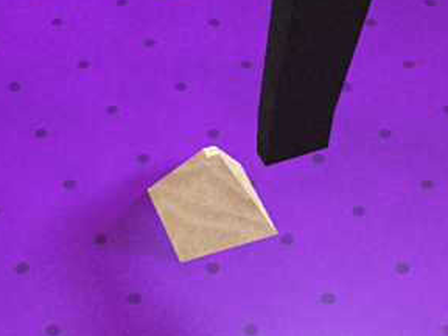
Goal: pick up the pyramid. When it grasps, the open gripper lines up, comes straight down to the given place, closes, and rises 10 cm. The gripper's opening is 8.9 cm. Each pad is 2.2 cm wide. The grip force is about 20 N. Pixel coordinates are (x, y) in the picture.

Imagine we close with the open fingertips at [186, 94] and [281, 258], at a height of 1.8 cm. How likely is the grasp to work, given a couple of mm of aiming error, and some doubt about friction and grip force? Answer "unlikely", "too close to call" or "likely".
too close to call
